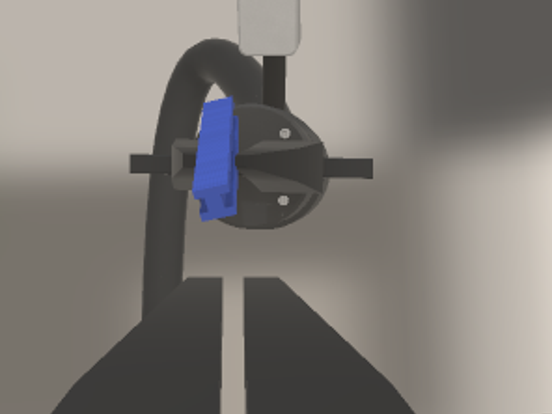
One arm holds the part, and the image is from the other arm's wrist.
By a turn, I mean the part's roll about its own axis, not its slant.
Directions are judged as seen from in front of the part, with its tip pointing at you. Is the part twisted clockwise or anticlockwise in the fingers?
Anticlockwise
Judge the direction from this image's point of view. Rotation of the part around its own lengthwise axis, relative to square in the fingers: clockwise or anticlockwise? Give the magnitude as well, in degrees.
Anticlockwise, 11°
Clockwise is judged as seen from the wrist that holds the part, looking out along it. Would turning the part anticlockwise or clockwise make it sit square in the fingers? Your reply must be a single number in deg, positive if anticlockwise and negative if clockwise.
11
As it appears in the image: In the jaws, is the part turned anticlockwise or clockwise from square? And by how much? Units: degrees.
Anticlockwise, 11°
